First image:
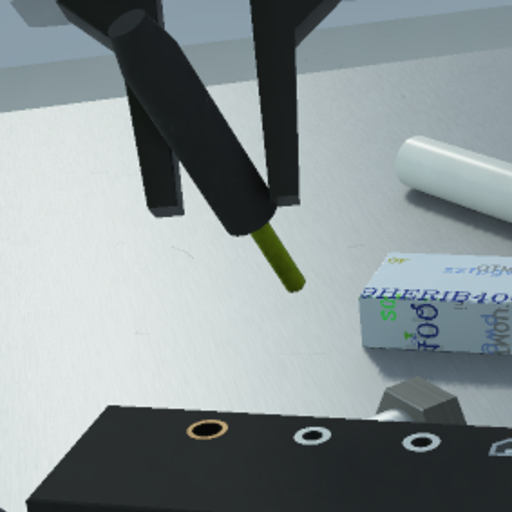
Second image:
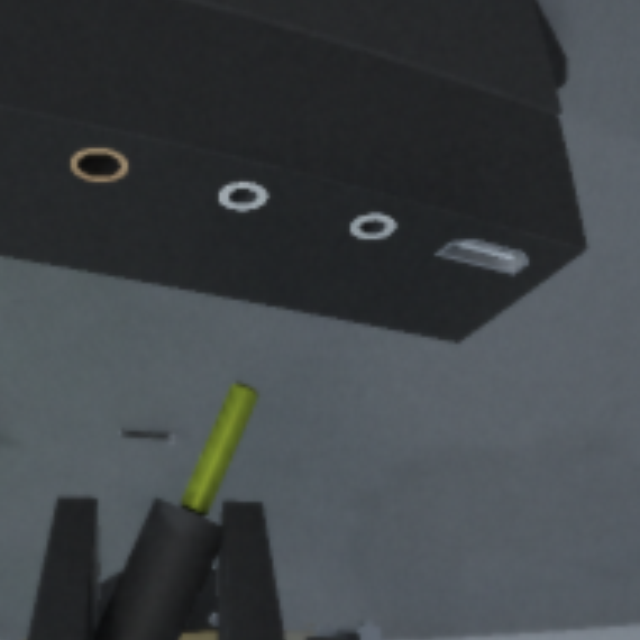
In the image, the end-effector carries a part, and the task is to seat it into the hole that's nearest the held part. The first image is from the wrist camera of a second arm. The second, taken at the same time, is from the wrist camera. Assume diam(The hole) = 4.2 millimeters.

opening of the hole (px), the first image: (312, 435)
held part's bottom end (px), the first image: (297, 287)
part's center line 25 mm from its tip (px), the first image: (232, 186)
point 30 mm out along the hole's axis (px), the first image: (298, 292)
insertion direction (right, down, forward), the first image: [0.06, 0.86, 0.50]
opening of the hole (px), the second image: (242, 196)
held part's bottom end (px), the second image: (246, 386)
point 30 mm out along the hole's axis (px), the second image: (245, 386)
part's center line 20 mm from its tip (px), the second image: (185, 527)
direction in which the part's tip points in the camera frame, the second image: [0.40, -0.90, 0.15]
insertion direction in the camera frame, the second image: [0.02, -0.91, 0.41]
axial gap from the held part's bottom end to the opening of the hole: 30.6 mm
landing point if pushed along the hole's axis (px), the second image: (243, 191)
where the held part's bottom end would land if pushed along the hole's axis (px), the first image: (312, 432)
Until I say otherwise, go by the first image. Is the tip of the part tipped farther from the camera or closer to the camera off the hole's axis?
farther
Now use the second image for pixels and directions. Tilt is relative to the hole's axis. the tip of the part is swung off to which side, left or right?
right
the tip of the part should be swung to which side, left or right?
left
